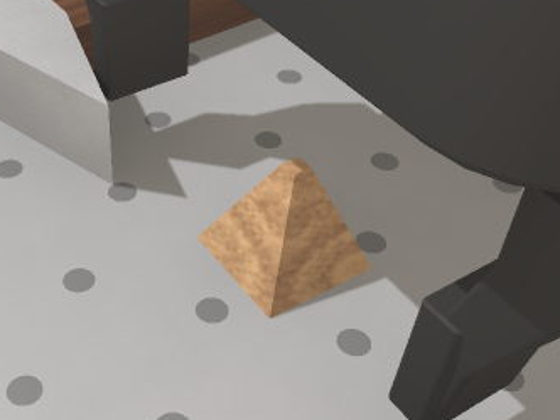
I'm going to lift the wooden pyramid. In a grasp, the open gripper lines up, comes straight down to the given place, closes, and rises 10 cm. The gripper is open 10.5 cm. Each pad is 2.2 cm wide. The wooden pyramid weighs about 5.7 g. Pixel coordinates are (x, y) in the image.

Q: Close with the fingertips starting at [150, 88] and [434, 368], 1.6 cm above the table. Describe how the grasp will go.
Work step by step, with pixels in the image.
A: Way in: clear.
The fingers overlap it by 1.1 cm from their tips.
Width at the pads: 1.4 cm
Once gripped, the pads press on it about 25° from head-on.
Weight: about 5.7 g
Center of mass: [286, 229], 0.1 cm horizontally from the middle of where it's gripped
The pads can hold that.
Answer: It's held firmly, and lifts cleanly.
